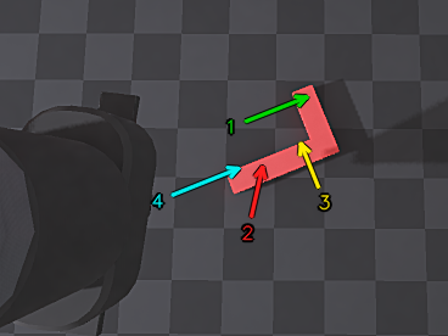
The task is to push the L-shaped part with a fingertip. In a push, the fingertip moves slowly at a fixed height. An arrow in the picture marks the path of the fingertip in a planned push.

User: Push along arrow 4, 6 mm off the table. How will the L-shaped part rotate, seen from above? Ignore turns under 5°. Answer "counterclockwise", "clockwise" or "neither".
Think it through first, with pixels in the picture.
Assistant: The push goes from (172, 194) to (238, 168).
In the picture, it goes mostly right.
The center of mass is at (292, 146).
The push's line passes through the center of mass.
Pushing right, through the center of mass, slides it with almost no turn.
Answer: neither
